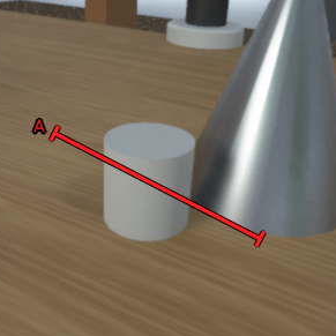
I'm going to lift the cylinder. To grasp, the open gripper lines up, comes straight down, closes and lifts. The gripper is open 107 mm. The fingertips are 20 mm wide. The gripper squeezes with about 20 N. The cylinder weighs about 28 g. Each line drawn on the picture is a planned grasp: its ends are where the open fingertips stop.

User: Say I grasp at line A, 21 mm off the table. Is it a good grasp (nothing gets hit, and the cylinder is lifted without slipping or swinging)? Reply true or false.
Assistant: true
